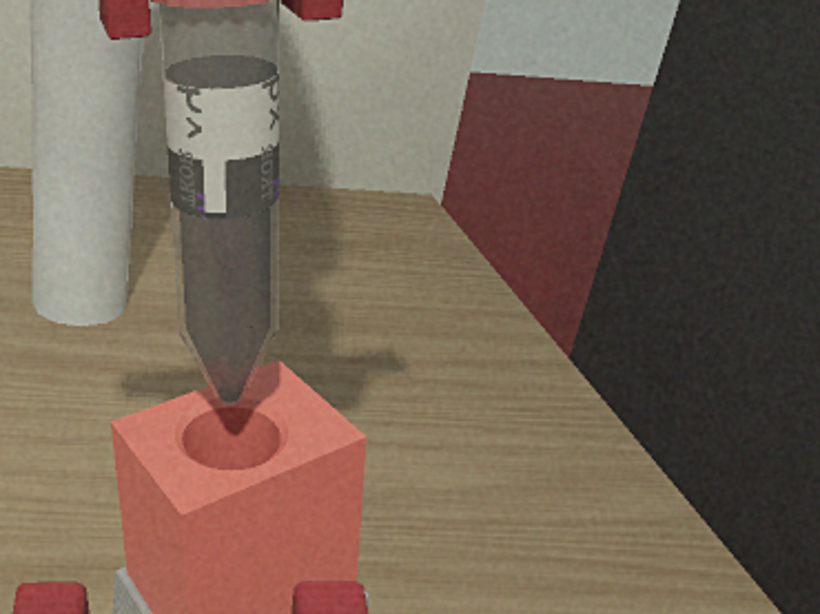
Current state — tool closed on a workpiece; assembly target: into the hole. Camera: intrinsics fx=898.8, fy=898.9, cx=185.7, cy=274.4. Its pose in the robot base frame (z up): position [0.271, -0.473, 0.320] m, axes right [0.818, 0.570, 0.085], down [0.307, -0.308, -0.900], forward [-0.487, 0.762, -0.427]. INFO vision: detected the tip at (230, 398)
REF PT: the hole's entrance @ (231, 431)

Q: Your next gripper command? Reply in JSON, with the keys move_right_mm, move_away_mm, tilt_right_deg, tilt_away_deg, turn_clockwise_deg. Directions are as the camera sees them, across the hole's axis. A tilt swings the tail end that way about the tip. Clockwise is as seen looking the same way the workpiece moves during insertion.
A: {"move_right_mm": 0.1, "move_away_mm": -0.5, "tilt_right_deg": 0, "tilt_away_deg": 0, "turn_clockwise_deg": 0}
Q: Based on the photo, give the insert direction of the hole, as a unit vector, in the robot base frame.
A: [0.07, 0.13, -0.99]
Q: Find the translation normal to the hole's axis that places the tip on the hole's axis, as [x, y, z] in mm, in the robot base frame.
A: [0.3, -0.4, 0.0]
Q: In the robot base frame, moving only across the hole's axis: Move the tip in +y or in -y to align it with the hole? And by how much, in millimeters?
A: -y, 0.4 mm
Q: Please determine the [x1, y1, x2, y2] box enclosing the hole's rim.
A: [182, 401, 280, 464]
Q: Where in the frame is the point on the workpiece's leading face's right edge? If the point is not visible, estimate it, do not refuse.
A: (241, 398)
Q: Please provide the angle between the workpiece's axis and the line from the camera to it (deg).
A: 53 degrees
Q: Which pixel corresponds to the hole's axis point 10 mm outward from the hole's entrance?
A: (230, 401)
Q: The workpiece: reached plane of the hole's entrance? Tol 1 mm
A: no
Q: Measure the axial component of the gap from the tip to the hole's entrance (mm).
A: 10.8 mm
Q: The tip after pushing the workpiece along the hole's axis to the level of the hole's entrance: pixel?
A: (230, 430)
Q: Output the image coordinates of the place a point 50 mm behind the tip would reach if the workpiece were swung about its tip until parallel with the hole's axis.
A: (225, 228)
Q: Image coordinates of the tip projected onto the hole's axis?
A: (230, 399)
